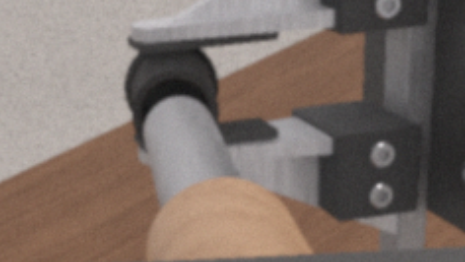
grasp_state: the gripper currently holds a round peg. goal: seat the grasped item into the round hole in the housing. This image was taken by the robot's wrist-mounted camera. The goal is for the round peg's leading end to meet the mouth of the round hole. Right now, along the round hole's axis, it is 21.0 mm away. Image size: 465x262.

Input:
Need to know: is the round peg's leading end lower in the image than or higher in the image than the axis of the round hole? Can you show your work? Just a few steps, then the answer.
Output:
Tip at (179, 132), round hole at (175, 114)
Gap along the axis ≈ 21.0 mm
Pushed straight in, it lands at (174, 101)
Its miss has a component of 12.9 px toward the top of the picture
Scale that way ≈ 5.82 px/mm
Offset = 12.9 / 5.82 = 2.2 mm
=> Higher
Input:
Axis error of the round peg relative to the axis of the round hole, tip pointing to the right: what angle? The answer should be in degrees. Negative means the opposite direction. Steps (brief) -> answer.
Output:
Tip at (179, 132)
50 mm back along its center line: (220, 245)
If it were straight, that would be at (196, 246)
The difference has a component of 23.2 px to the right
At about 9.27 px/mm, that's 23.2 / 9.27 = 2.5 mm
Its tail end leans asin(2.5 / 50) = 3° that way, so its tip points to the left
=> -3
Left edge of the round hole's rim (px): (142, 114)
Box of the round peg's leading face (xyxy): [143, 96, 214, 166]
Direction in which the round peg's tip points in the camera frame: [-0.04, -0.41, 0.91]
